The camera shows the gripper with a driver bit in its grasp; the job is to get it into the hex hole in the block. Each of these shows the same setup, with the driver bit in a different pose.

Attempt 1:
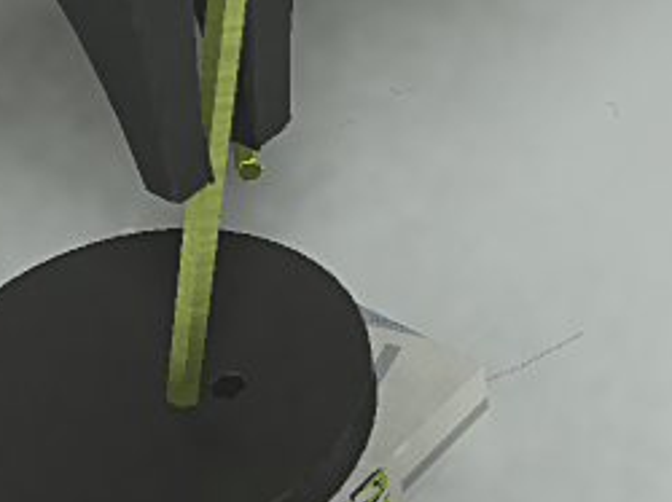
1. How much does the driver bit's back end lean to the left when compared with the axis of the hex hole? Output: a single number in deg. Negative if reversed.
-18

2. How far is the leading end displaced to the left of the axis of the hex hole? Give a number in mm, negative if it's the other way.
6.1

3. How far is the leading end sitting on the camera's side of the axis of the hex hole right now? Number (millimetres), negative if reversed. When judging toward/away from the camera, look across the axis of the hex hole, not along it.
3.8
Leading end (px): (182, 397)
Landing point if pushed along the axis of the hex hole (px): (188, 416)
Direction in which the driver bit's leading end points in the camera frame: [-0.21, 0.72, 0.66]
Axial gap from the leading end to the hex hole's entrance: 3.4 mm

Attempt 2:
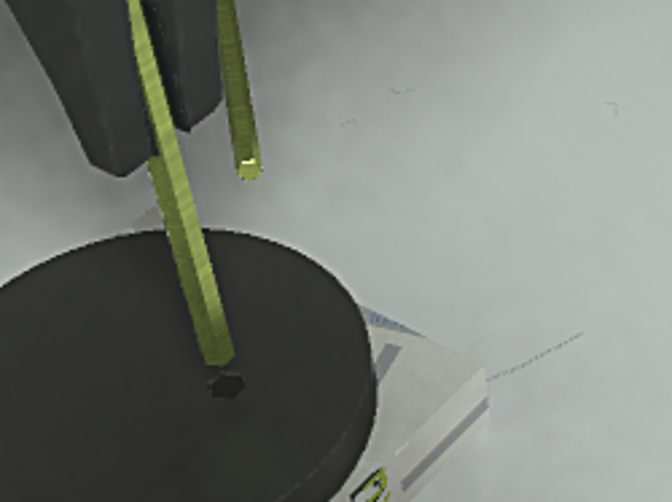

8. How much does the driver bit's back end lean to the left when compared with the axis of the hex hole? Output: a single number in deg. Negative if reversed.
0

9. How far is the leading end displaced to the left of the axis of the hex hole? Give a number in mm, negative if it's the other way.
0.0

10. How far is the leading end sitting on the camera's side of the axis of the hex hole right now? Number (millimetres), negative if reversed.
0.0
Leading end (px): (218, 356)
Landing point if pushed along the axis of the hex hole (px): (226, 384)
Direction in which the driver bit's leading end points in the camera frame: [0.08, 0.66, 0.75]
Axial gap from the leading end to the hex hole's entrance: 5.3 mm

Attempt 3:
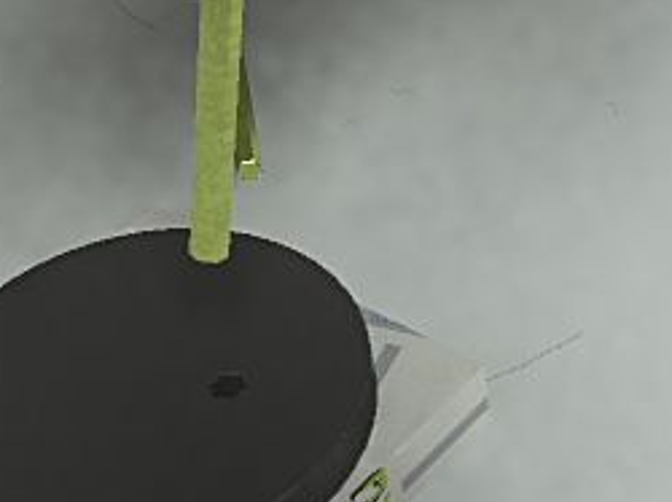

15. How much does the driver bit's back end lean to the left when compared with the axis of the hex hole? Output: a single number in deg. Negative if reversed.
-16

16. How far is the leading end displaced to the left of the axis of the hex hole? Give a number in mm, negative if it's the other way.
-2.1

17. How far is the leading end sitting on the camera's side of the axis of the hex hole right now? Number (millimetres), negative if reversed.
6.9
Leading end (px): (208, 256)
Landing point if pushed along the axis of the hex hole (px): (252, 415)
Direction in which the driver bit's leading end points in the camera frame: [-0.14, 0.83, 0.54]
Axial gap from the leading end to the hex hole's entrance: 27.4 mm

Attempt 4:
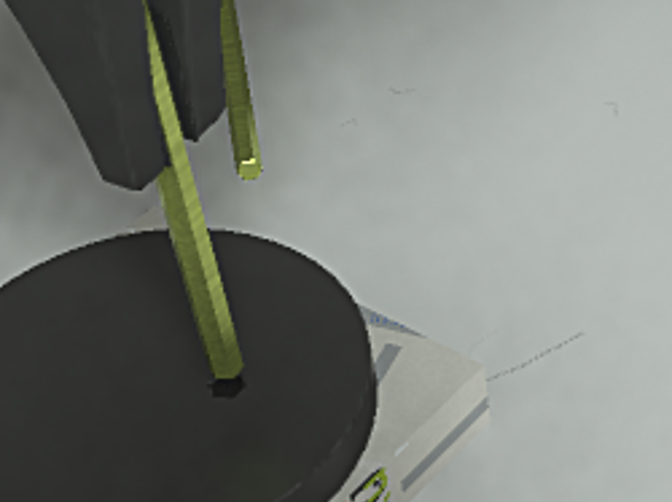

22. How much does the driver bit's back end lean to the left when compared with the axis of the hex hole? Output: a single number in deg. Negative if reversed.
0

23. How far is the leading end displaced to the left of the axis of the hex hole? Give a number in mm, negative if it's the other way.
-0.5

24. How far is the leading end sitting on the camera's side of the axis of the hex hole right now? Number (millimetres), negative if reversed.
3.4
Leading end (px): (226, 369)
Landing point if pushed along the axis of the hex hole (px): (235, 400)
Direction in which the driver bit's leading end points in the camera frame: [0.08, 0.66, 0.75]
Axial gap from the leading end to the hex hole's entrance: 5.9 mm

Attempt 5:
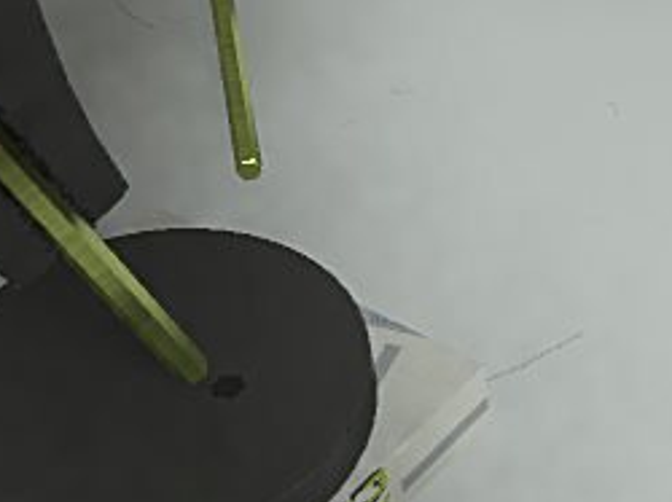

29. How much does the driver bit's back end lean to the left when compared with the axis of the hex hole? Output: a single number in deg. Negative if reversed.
15

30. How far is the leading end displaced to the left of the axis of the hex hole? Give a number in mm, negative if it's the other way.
3.6

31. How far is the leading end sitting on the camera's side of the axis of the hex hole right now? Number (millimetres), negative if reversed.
1.0
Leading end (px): (194, 370)
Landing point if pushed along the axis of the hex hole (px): (201, 396)
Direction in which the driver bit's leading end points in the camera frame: [0.25, 0.38, 0.89]
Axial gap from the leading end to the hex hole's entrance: 4.8 mm
